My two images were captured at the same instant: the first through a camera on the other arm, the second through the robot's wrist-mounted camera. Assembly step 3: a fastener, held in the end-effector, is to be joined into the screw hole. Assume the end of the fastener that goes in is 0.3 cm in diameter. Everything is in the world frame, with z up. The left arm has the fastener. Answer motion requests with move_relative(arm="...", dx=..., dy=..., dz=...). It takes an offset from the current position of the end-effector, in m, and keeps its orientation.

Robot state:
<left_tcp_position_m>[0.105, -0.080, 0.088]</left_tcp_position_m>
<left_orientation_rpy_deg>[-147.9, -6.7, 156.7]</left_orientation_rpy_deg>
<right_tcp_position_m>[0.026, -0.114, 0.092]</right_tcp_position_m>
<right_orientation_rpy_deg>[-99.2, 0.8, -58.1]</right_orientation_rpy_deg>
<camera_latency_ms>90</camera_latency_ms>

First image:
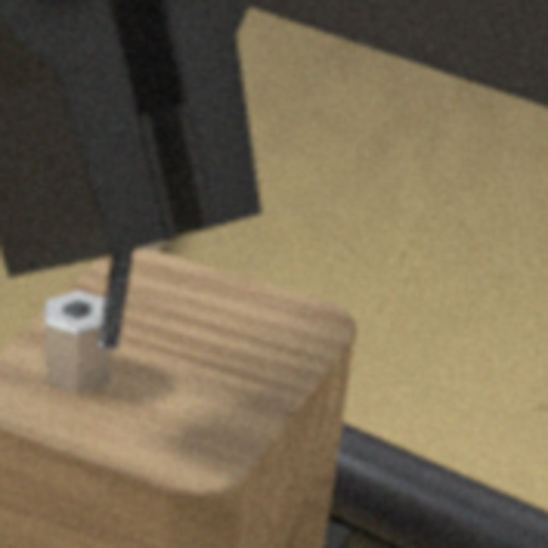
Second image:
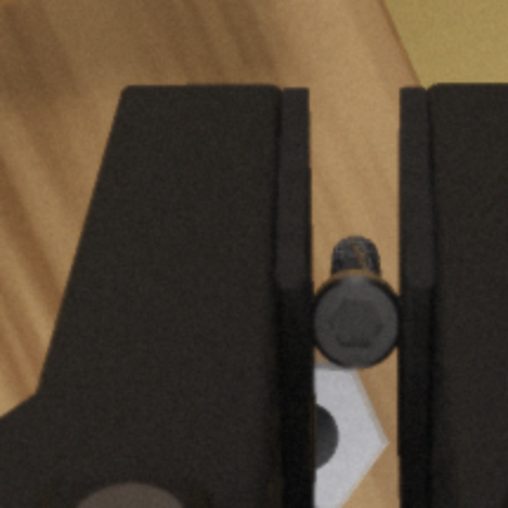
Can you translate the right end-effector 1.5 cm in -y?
move_relative(arm="right", dx=0.000, dy=-0.015, dz=0.000)
